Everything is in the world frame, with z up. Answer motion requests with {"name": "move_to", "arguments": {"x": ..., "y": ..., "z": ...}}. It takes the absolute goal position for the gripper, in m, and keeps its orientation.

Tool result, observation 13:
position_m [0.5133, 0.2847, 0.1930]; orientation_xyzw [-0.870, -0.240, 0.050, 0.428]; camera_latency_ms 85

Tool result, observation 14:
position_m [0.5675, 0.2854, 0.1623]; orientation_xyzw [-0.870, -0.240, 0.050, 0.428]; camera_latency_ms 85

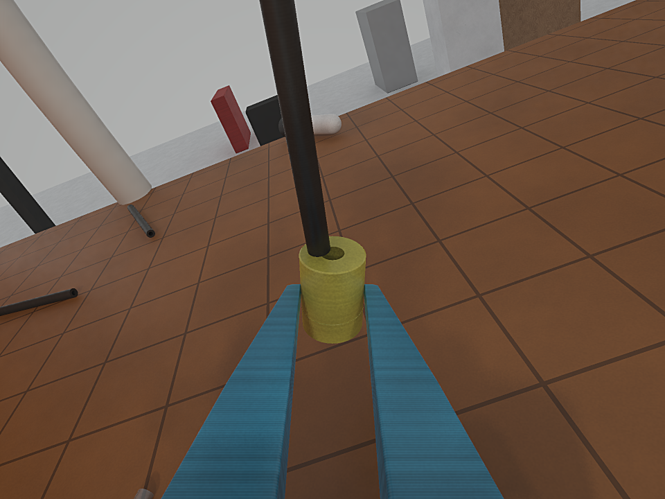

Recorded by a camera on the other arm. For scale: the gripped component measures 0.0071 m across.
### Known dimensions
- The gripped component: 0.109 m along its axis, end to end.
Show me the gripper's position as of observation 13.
[0.5133, 0.2847, 0.1930]
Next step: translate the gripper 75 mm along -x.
{"name": "move_to", "arguments": {"x": 0.4925, "y": 0.2854, "z": 0.1623}}
